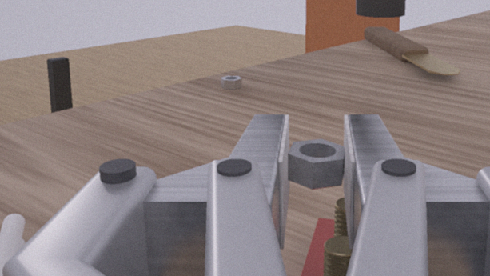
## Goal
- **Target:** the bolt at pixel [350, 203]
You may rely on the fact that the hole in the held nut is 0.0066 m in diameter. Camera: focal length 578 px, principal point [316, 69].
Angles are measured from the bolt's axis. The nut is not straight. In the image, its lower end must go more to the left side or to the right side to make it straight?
right
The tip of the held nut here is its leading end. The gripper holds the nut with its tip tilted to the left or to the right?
The tip is tilted to the left.
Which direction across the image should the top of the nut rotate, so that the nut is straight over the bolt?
Left
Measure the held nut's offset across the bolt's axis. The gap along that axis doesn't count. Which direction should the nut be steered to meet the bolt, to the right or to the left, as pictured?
It should be steered to the right.
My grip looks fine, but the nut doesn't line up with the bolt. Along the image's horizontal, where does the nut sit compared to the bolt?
To the left of it.
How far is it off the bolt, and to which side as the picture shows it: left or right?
6.4 mm to the left
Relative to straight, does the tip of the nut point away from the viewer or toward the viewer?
away
